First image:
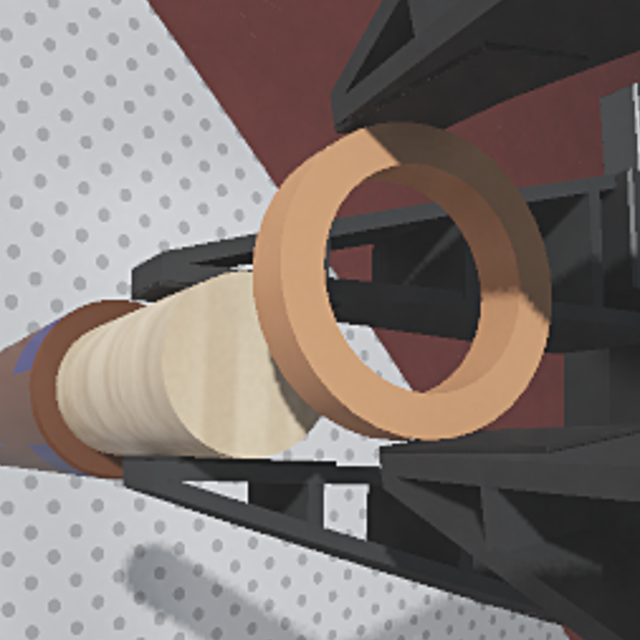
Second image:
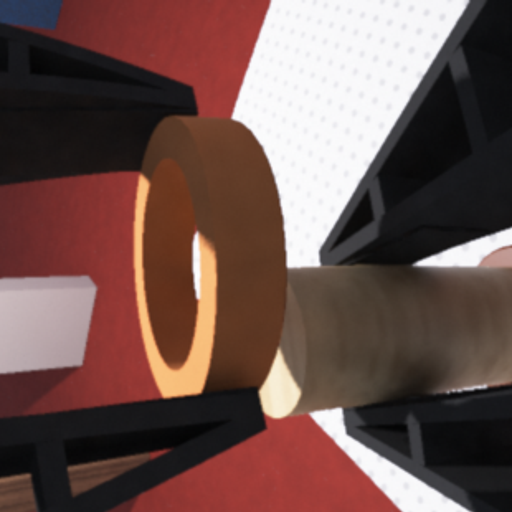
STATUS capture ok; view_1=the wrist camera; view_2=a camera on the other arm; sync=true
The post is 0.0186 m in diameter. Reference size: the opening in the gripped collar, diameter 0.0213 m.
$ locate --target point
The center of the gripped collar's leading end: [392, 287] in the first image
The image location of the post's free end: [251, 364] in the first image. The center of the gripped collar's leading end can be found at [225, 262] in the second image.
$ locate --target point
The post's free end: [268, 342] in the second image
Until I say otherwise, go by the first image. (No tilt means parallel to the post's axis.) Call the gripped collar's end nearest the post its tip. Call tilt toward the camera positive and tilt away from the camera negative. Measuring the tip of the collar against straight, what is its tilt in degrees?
-2°
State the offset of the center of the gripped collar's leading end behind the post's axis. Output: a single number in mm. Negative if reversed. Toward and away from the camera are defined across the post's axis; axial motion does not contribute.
12
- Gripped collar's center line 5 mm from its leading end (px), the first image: [420, 279]
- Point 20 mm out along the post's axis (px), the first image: [356, 344]
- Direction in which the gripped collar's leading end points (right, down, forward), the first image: [-0.40, 0.06, 0.91]
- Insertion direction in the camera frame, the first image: [-0.44, 0.06, 0.90]
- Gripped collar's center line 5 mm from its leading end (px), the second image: [178, 264]
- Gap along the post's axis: 9 mm
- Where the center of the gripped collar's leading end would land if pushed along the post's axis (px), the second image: [300, 260]
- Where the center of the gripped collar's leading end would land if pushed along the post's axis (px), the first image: [346, 300]
